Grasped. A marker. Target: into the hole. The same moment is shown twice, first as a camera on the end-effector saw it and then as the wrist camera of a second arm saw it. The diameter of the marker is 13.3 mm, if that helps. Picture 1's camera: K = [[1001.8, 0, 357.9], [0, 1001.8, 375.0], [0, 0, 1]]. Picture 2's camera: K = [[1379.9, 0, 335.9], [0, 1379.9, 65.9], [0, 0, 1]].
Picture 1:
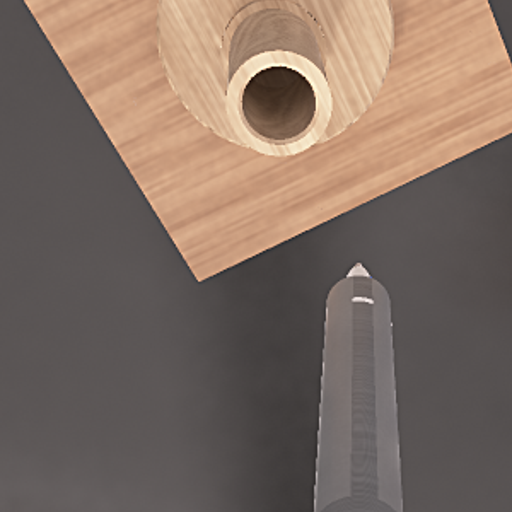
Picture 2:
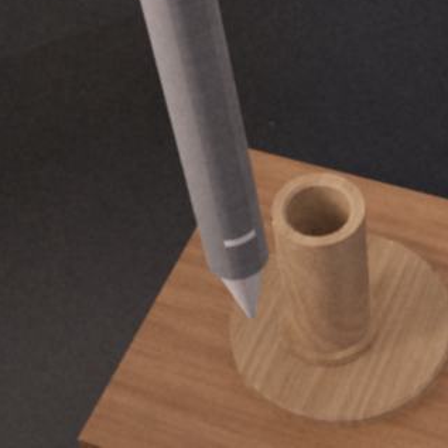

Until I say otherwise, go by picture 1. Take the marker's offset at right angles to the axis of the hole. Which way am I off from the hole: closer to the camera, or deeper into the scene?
Deeper into the scene.
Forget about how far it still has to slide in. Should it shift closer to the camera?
Yes
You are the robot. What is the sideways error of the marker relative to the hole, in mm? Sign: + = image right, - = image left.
+10.9 mm
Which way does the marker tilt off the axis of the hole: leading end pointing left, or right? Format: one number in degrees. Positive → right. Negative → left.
5
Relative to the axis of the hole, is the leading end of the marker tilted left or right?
right
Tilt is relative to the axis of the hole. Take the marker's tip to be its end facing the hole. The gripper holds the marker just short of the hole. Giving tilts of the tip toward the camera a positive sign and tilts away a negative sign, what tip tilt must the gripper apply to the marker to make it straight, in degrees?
+2°
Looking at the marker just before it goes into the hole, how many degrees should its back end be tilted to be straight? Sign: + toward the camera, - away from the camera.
-2°
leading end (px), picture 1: (358, 265)
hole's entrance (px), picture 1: (279, 104)
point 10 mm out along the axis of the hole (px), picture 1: (280, 118)
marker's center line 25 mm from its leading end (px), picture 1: (358, 314)
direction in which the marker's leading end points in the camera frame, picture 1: [0.00, -0.50, 0.87]
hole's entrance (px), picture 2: (318, 208)
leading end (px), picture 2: (252, 317)
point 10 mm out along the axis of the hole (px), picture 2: (315, 181)
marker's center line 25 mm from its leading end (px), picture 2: (234, 240)
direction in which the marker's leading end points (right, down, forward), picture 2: [0.11, 0.76, 0.64]
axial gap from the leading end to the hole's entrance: 7.3 mm
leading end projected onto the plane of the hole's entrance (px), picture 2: (255, 336)
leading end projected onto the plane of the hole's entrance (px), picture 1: (355, 252)
